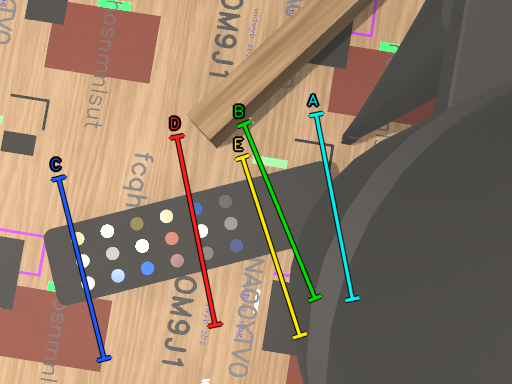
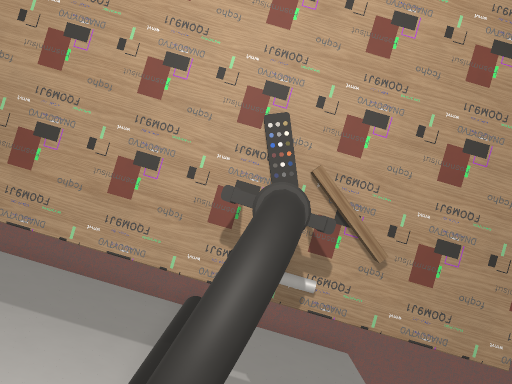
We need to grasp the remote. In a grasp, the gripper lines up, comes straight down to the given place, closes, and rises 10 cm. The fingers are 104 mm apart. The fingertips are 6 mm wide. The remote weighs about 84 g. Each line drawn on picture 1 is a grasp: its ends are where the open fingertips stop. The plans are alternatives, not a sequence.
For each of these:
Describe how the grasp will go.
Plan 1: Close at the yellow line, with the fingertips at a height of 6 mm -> It's held firmly, and lifts cleanly.
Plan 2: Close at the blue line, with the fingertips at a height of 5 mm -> It's held firmly, and lifts cleanly.
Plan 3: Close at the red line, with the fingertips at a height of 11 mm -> It's held firmly, and lifts cleanly.
